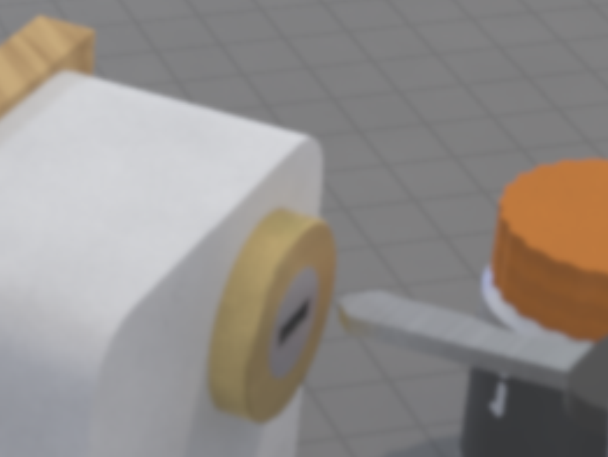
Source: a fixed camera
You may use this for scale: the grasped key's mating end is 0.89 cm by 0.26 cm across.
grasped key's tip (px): (343, 306)
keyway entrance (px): (293, 322)
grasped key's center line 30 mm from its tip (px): (560, 361)
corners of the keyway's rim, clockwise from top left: (309, 295), (307, 316), (277, 350), (279, 329)
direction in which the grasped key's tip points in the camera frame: [-0.81, -0.22, 0.54]
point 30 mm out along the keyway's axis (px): (517, 391)
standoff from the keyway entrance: 3.1 mm
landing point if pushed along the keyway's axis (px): (321, 300)
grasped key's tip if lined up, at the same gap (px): (315, 329)
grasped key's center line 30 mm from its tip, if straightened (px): (565, 373)
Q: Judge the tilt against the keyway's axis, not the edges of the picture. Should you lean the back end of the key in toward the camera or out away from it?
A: away
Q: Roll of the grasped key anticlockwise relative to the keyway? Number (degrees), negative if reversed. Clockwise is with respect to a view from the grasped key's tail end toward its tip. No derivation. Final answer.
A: -4
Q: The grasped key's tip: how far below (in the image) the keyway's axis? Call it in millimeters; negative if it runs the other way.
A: -3.9
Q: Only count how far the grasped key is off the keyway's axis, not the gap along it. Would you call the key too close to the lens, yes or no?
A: No
